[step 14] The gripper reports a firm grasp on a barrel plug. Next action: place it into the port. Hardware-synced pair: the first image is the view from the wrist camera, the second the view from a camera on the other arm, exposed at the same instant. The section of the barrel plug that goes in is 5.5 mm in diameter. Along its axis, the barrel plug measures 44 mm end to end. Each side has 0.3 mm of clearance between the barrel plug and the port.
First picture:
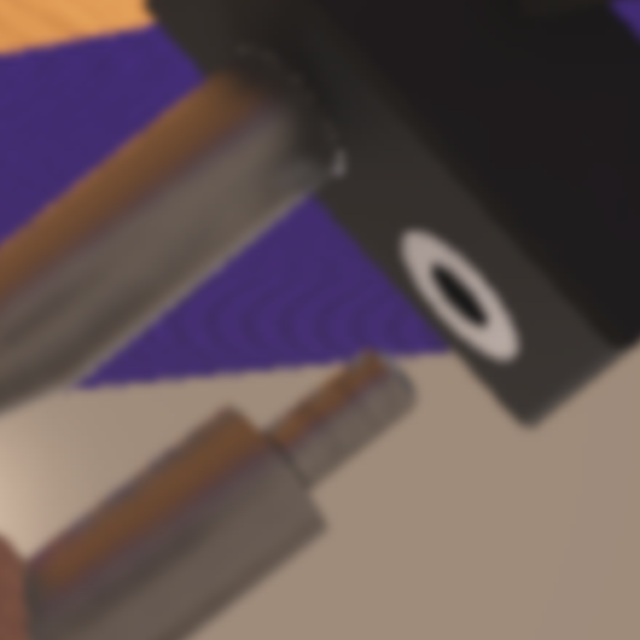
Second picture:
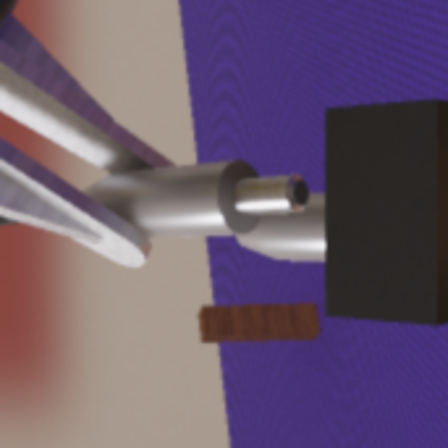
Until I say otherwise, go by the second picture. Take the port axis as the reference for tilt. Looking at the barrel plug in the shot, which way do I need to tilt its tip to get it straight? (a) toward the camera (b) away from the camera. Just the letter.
b

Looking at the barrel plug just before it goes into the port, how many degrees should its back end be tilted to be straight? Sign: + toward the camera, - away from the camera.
+2°

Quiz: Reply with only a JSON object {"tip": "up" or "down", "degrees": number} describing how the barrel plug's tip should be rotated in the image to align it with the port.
{"tip": "down", "degrees": 2}

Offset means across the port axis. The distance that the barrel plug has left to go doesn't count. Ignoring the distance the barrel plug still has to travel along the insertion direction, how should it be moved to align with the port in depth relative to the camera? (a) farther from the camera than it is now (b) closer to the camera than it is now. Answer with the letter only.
a
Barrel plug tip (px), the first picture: (397,373)
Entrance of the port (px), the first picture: (459,295)
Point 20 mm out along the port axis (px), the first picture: (255,466)
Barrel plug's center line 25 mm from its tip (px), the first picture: (118,591)
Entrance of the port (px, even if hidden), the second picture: (363,229)
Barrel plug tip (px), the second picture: (301,193)
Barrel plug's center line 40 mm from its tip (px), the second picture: (109,206)
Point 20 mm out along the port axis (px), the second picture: (245,227)
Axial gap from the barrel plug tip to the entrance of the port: 9 mm
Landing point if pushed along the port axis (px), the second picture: (356,192)
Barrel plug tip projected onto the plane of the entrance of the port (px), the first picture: (491,294)

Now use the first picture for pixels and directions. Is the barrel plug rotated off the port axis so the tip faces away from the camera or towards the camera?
Towards

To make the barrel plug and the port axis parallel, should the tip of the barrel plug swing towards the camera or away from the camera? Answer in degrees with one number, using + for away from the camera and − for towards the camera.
+3
